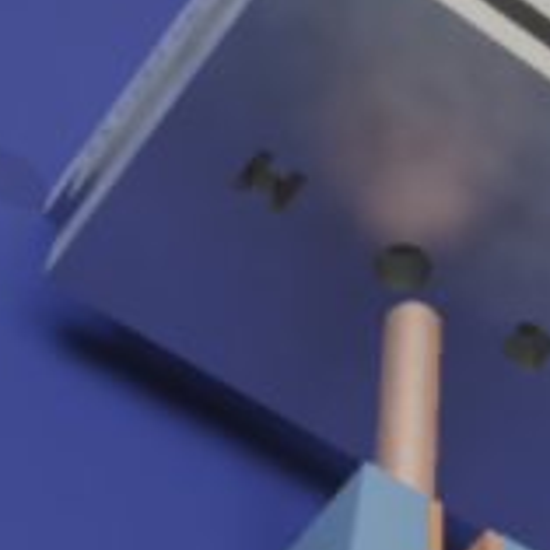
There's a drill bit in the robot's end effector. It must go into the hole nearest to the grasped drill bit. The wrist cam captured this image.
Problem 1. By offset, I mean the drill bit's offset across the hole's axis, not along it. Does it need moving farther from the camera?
No.

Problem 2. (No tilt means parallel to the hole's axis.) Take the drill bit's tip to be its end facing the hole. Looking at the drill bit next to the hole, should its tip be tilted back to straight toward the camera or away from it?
Its tip should be tilted back away from the camera.

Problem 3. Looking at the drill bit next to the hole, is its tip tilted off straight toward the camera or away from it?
Its tip is tilted off toward the camera.

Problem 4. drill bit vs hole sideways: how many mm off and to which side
1 mm, right

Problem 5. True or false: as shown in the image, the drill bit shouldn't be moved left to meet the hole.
False

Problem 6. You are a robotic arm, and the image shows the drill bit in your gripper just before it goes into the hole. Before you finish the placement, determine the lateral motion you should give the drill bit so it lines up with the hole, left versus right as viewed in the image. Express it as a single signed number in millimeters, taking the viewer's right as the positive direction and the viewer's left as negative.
-1 mm
